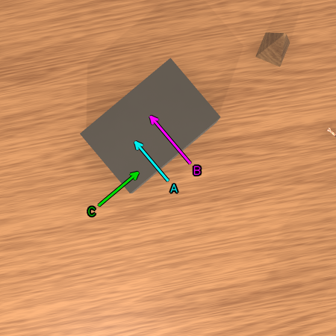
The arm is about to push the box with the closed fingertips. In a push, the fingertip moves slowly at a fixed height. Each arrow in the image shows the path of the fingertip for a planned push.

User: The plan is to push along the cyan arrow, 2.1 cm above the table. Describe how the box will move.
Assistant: It slides, and turns clockwise by about 25° (seen from above).
